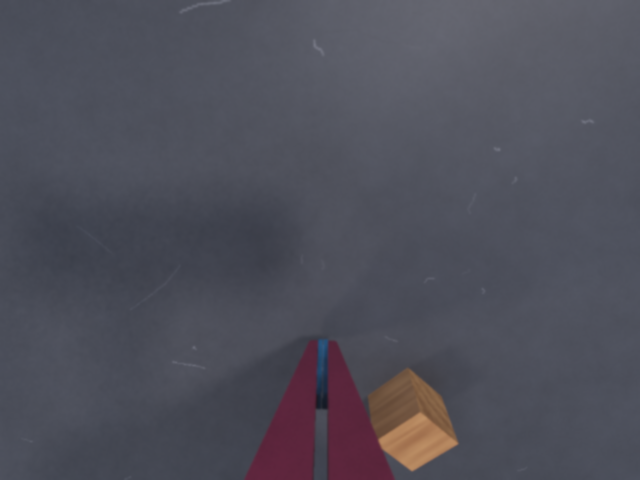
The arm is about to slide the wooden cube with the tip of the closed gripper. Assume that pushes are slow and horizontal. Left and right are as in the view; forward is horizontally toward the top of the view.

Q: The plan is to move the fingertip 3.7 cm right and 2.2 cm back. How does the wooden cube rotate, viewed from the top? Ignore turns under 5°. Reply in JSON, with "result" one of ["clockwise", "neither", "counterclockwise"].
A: {"result": "clockwise"}
